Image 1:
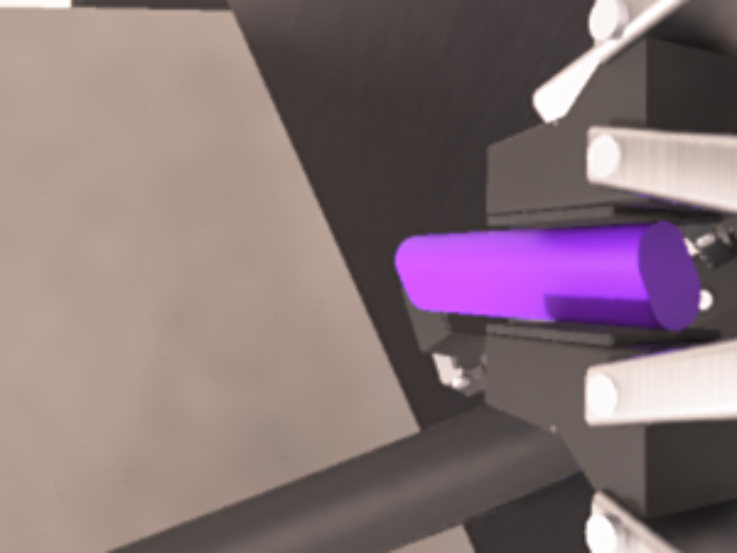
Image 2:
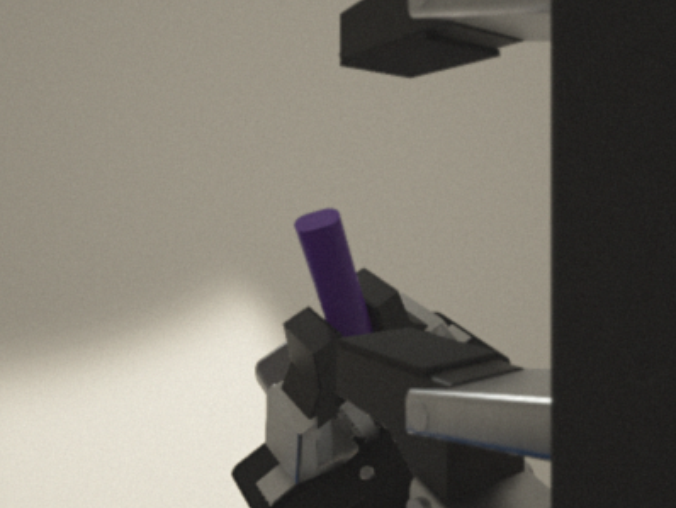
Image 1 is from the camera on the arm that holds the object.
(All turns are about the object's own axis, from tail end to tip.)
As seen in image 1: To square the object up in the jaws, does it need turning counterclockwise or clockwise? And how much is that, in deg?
clockwise, 27°
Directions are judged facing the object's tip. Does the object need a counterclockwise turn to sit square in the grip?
yes
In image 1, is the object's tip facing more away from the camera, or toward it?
away
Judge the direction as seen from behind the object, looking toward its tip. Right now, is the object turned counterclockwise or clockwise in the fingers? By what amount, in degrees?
counterclockwise, 27°
